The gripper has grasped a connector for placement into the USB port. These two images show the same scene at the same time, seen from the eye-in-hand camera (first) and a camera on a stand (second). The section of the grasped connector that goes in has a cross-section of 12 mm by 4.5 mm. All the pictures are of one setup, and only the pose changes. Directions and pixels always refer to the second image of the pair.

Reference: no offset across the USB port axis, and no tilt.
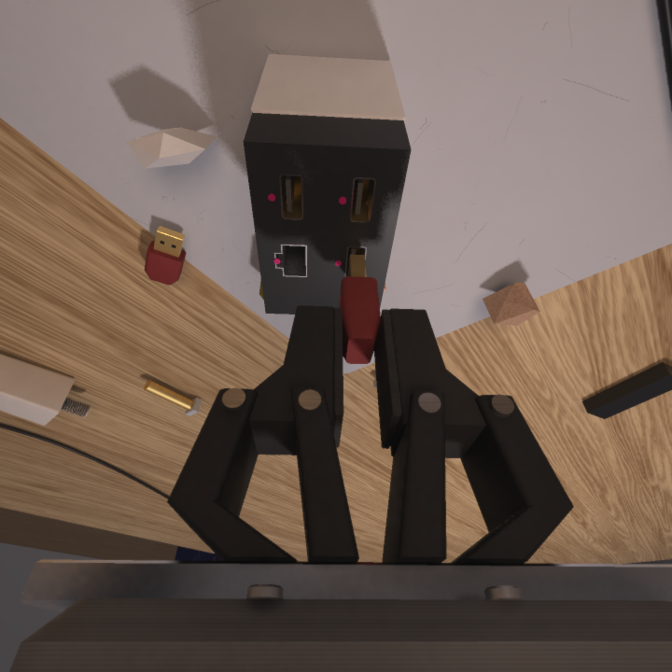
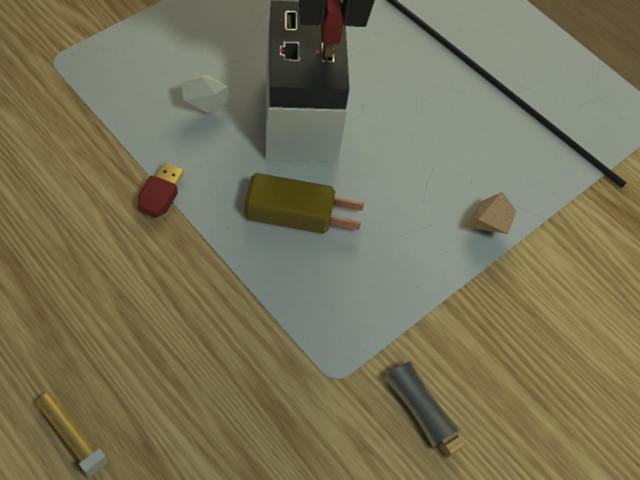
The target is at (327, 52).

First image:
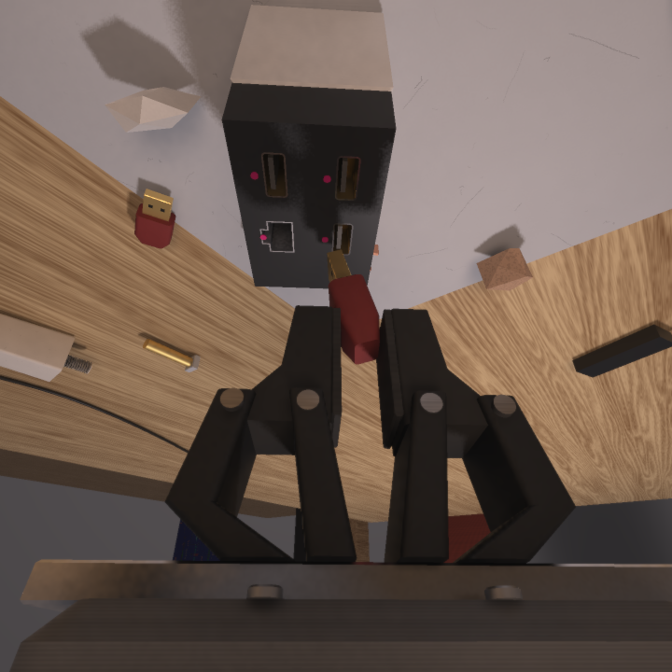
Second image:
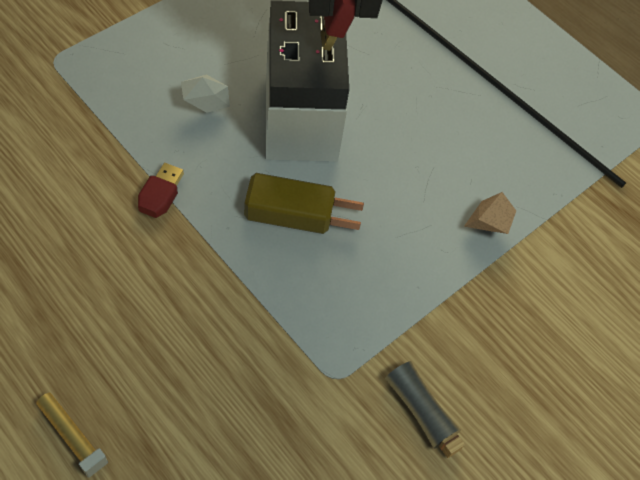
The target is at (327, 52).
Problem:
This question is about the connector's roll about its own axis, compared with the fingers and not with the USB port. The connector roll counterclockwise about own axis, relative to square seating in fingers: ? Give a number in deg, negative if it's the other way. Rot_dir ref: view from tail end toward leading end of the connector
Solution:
5
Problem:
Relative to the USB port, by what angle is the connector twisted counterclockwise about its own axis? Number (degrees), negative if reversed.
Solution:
4
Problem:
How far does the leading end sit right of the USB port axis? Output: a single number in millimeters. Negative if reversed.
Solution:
-2.1
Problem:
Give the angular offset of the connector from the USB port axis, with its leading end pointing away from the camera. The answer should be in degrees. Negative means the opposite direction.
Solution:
-4
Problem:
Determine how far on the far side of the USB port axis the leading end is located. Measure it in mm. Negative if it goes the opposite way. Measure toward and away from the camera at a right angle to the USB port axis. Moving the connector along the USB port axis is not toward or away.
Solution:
-1.5
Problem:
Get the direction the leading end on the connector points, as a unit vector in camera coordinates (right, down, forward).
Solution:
[-0.34, 0.51, 0.79]

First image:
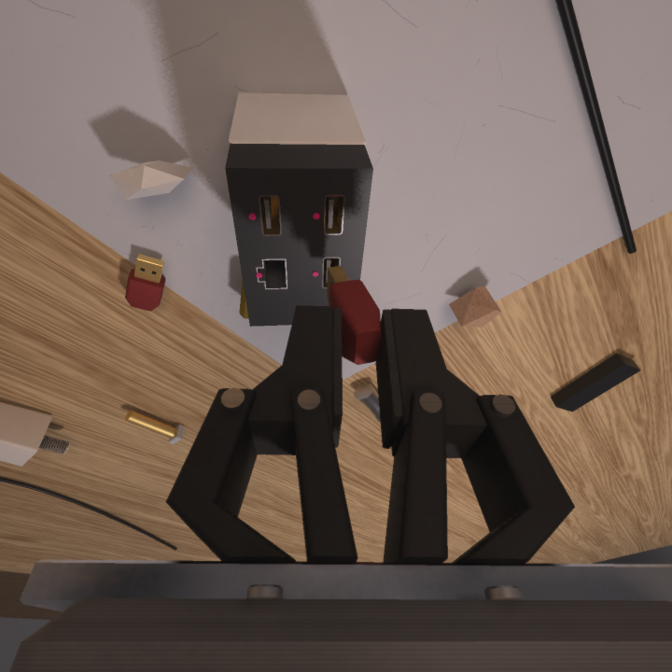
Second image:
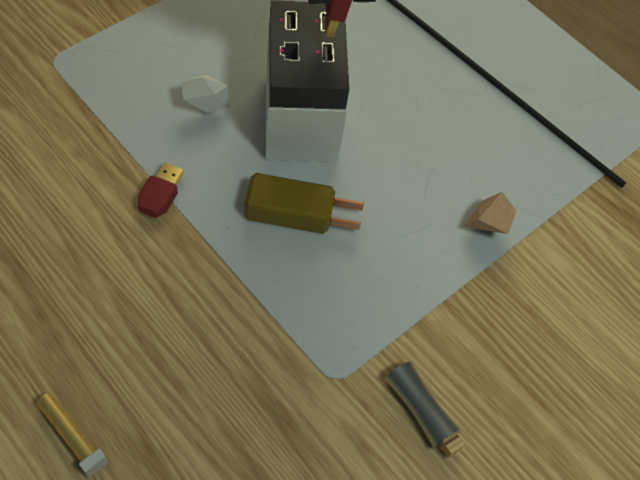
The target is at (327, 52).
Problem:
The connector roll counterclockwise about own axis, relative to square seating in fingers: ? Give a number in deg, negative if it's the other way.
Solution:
2
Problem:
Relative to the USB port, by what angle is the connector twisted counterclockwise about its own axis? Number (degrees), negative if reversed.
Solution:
0
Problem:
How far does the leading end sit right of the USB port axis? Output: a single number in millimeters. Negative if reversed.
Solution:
-1.0
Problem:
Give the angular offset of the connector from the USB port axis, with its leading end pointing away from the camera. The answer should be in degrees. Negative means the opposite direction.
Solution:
-8
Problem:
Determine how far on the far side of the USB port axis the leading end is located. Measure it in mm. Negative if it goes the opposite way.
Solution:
5.1
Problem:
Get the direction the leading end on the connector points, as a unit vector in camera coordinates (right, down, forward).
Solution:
[-0.25, 0.60, 0.76]

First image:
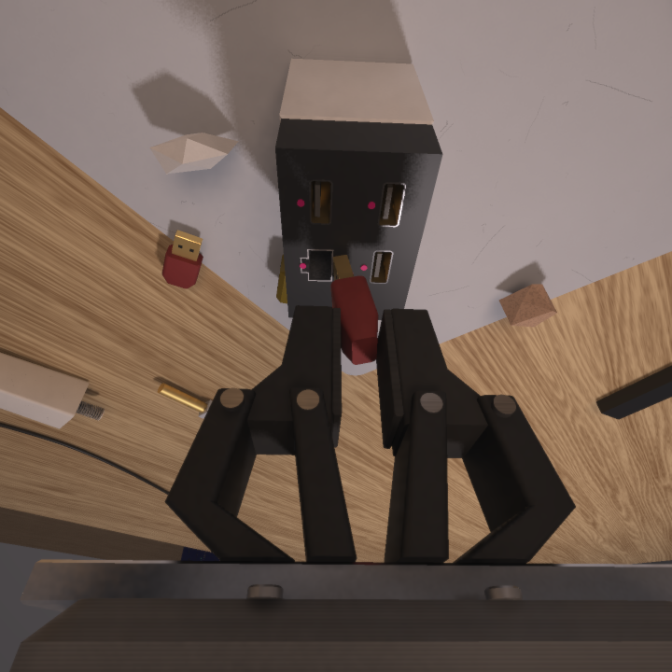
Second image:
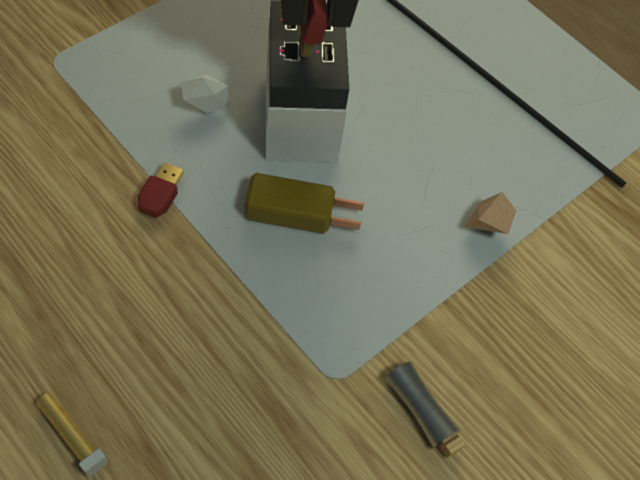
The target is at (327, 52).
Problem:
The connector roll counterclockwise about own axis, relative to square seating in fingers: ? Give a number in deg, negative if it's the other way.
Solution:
6
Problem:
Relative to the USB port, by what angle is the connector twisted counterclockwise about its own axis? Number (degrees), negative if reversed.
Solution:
5
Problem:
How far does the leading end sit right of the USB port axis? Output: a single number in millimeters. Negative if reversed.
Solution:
-12.7
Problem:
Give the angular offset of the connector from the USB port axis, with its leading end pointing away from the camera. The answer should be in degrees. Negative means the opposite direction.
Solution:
-2
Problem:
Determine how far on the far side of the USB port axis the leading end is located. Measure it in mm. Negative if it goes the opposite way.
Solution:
-1.1
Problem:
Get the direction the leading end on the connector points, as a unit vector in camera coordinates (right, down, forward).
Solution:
[-0.26, 0.50, 0.82]

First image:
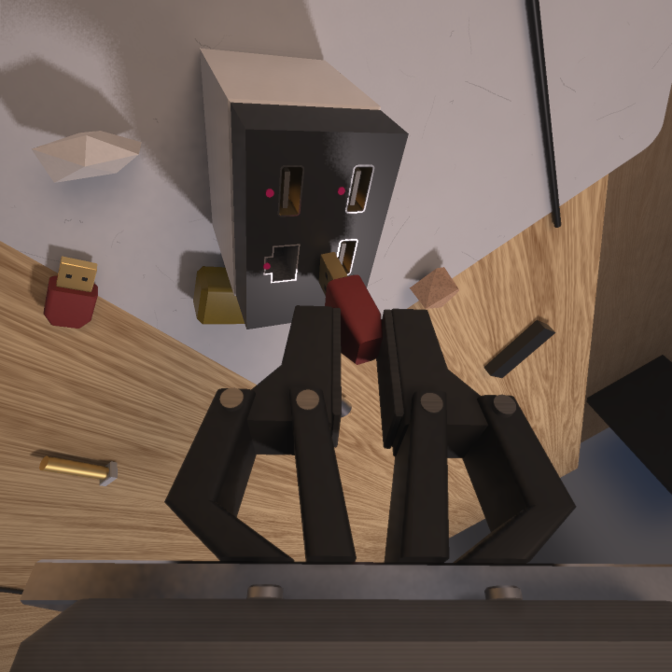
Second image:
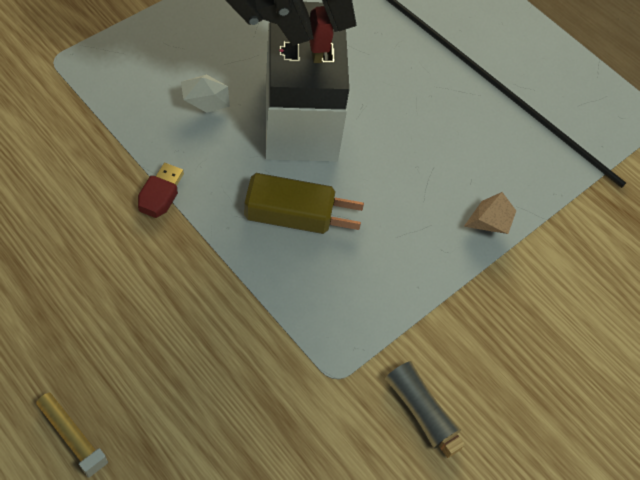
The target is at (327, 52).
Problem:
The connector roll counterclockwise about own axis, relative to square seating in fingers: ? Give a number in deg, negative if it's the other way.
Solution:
-2
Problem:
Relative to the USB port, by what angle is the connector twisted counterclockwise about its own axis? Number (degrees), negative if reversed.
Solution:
7
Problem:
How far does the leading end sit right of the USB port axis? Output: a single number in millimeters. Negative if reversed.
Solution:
-6.0
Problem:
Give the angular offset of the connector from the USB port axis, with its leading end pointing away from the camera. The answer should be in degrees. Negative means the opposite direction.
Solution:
7
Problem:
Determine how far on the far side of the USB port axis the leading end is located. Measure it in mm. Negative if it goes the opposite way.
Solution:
-2.8
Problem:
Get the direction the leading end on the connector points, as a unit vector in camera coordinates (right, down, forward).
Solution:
[-0.11, 0.40, 0.91]
